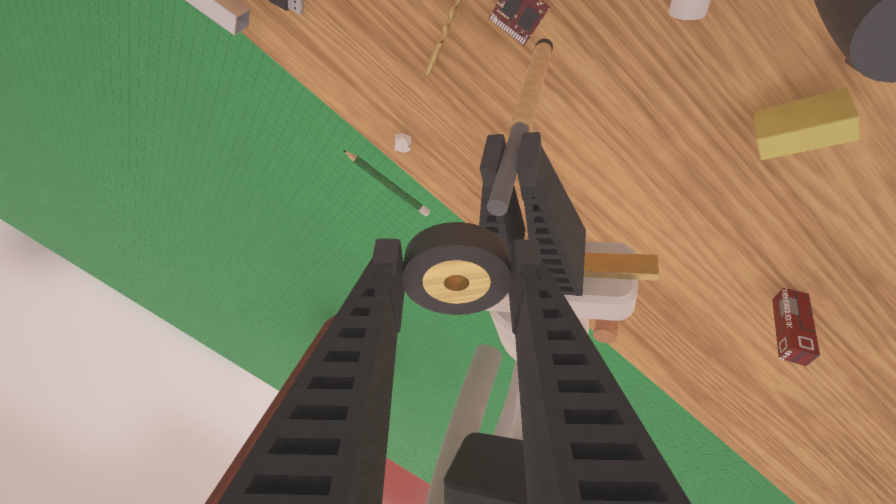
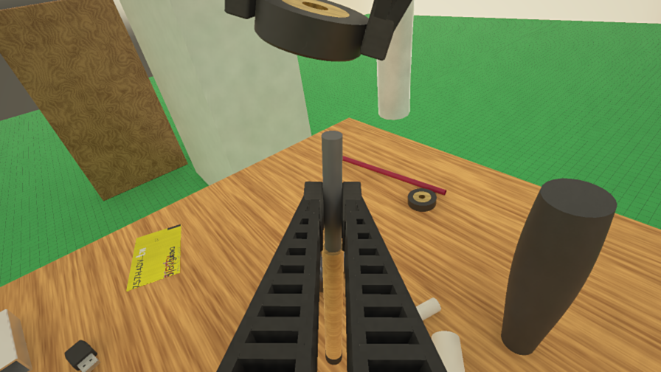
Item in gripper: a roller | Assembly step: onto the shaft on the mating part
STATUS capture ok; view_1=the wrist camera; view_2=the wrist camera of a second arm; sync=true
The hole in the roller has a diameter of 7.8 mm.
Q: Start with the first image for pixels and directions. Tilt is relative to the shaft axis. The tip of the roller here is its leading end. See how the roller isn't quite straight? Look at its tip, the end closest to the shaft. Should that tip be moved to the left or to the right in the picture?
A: Right

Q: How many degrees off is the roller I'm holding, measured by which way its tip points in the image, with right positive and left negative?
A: -14°

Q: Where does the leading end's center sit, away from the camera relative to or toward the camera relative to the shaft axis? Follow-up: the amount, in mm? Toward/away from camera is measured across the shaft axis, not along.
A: 0.7 mm toward

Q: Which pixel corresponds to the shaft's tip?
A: (497, 207)

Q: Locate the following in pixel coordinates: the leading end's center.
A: (456, 258)

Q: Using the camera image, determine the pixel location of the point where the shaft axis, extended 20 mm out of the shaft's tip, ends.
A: (485, 246)

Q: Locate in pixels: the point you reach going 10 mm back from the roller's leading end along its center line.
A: (456, 283)

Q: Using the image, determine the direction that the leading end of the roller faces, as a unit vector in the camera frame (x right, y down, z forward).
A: [0.02, -0.73, 0.68]

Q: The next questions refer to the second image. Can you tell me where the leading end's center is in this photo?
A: (308, 42)

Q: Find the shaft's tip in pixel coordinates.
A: (332, 135)

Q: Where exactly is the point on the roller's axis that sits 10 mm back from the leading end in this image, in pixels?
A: (315, 6)

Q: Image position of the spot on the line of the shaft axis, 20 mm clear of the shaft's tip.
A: (331, 77)

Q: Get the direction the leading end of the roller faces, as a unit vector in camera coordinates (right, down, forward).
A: [-0.22, 0.77, 0.60]

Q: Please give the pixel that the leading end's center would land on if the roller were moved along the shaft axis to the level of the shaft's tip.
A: (312, 130)

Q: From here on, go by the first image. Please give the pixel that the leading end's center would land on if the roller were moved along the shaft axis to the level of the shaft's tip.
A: (477, 200)

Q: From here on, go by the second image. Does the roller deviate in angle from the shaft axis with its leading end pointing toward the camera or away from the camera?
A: away

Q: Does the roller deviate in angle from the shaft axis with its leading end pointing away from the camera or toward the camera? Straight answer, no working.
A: away
